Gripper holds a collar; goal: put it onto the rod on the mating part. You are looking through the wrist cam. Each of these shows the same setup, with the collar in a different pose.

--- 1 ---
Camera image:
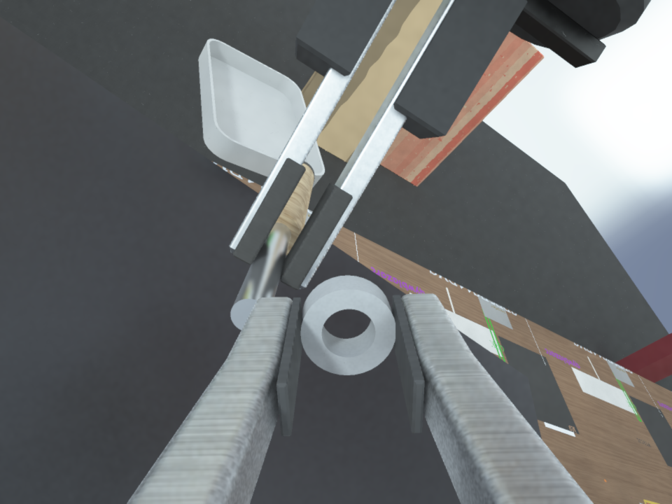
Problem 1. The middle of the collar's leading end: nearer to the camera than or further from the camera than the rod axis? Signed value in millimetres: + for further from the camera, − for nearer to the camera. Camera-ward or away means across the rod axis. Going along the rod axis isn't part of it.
-4.2

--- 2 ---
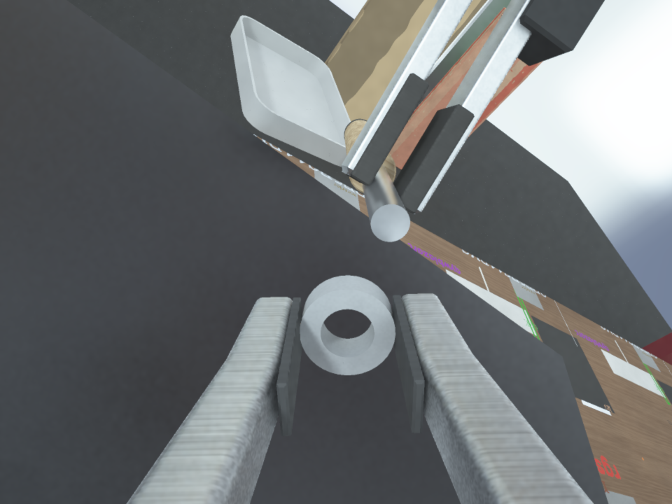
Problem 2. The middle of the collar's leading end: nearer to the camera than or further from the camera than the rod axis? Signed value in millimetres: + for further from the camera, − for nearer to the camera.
+19.5

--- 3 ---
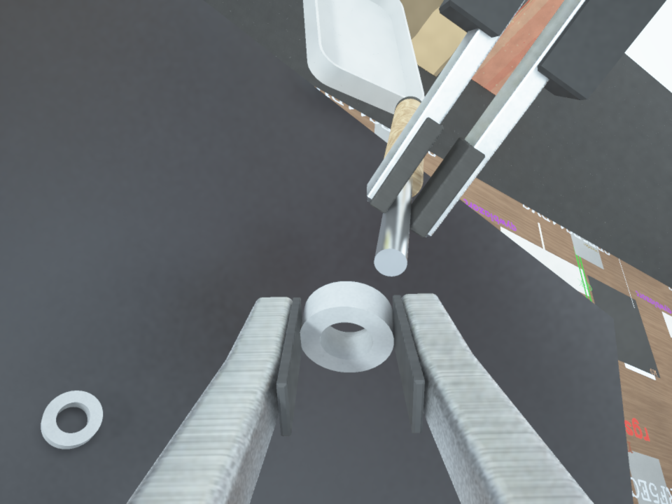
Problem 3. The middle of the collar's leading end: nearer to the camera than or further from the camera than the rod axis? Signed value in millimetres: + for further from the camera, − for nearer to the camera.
+1.0

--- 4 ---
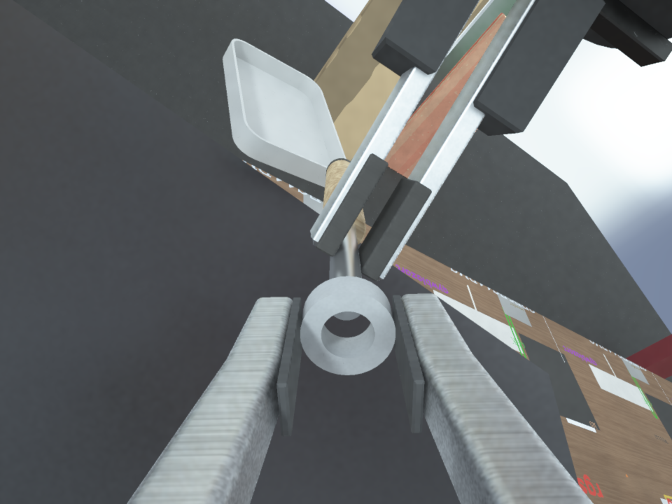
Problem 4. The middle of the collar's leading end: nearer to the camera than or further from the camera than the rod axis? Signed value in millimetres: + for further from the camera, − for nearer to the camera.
0.0

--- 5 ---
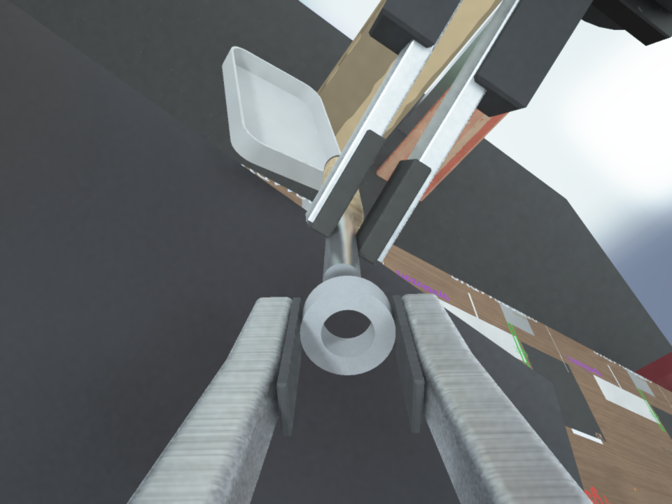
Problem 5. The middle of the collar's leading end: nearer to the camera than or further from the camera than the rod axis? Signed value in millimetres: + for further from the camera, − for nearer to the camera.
+8.2

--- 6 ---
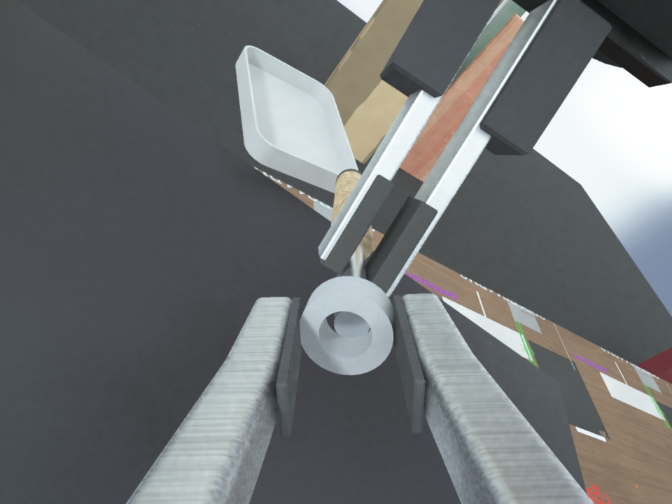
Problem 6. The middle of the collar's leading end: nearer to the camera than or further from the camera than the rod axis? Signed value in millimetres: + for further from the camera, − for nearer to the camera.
-6.2
